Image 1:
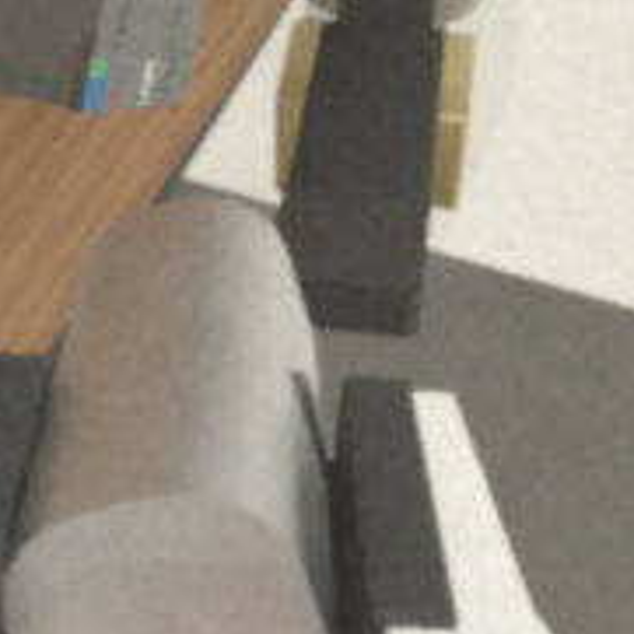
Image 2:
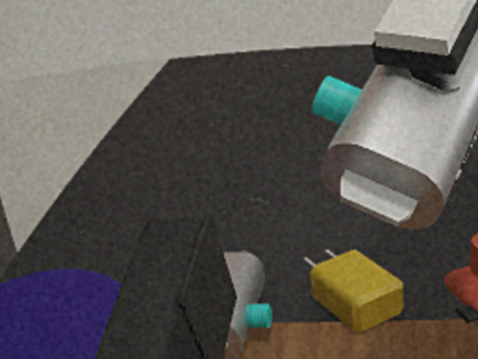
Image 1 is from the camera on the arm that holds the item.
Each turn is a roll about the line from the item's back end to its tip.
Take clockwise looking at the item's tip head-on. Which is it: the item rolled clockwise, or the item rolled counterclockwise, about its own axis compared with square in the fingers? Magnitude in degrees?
21° clockwise
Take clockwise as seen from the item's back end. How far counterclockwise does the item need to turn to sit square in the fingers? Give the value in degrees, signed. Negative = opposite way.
-21
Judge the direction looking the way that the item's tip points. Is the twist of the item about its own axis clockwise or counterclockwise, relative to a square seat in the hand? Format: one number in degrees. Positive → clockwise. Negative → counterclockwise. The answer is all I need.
-21
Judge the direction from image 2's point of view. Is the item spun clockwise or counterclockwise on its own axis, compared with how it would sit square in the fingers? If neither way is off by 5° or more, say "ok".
clockwise
